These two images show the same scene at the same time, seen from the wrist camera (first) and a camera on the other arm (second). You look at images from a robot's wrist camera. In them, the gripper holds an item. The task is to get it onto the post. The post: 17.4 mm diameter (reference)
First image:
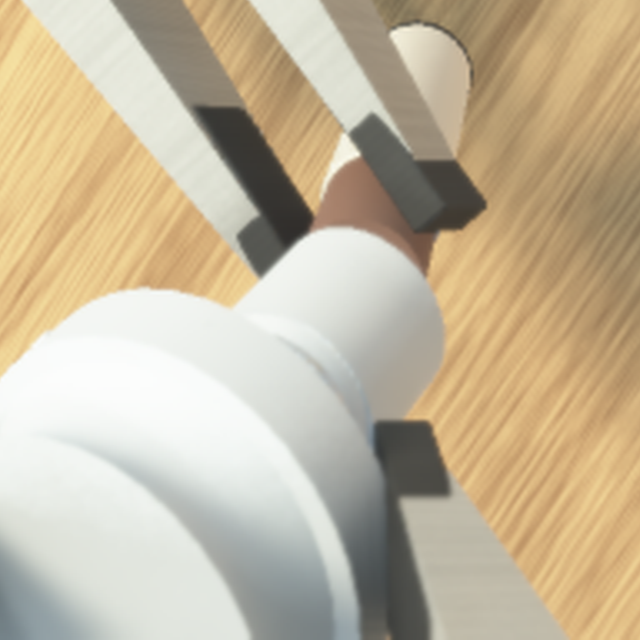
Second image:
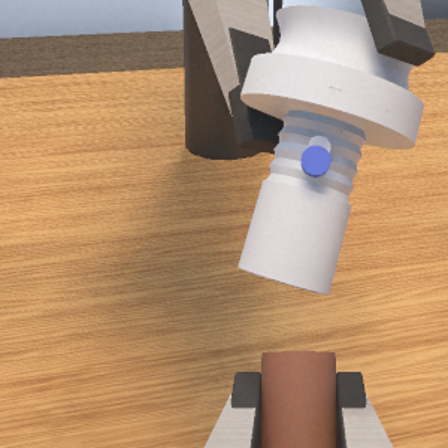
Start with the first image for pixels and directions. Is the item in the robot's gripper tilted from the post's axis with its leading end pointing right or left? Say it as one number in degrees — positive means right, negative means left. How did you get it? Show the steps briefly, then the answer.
Leading end at (361, 313)
50 mm back along its center line: (156, 549)
If it were straight, that would be at (297, 546)
The difference has a component of 137.1 px left
At about 10.06 px/mm, that's 137.1 / 10.06 = 13.6 mm
Its back end leans asin(13.6 / 50) = 16° that way, so its leading end points right
So: 16

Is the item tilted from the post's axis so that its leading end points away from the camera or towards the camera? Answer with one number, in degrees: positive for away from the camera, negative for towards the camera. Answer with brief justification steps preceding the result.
Leading end at (361, 313)
50 mm back along its center line: (156, 549)
If it were straight, that would be at (297, 546)
The difference has a component of 70.8 px away from the camera
At about 9.05 px/mm, that's 70.8 / 9.05 = 7.8 mm
Its back end leans asin(7.8 / 50) = 9° that way, so its leading end points towards the camera
So: -9

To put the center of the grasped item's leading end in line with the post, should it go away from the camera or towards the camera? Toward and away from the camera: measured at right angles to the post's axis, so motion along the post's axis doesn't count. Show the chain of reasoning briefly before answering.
The first image: leading end at (361, 313), post at (360, 280)
The second image: leading end at (283, 281), post at (298, 353)
Let g be the gap along the axis, d the offset away from the first image's camera, and s the offset to the right in the first image
s ≈ 1.3 mm
In the first image it looks 3.8 mm out along the axis: 0.44 g + 0.9 d - 0.01 s = 3.8
In the second image it looks 15.9 mm out along the axis: 1.0 g - 0.02 d - 0.04 s = 15.9
Solving: g = 15.9 mm, d = -3.5 mm
So: away

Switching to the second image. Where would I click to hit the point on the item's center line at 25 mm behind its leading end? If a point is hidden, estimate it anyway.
(310, 180)

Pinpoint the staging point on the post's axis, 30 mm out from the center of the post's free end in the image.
(298, 222)

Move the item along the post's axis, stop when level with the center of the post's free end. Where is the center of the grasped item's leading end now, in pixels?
(282, 352)

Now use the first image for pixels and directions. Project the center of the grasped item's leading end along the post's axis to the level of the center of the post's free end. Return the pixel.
(376, 259)

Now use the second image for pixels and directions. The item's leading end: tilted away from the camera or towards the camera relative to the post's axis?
away

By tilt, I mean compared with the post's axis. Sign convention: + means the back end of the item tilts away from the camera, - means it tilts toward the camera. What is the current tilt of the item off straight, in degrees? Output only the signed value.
-10
